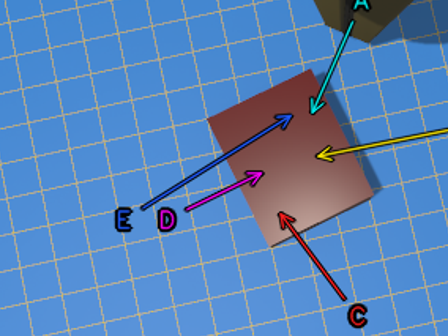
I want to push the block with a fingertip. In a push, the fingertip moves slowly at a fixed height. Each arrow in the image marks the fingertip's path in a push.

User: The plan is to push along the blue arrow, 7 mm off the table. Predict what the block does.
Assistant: It slides, and turns clockwise by about 50° (seen from above).
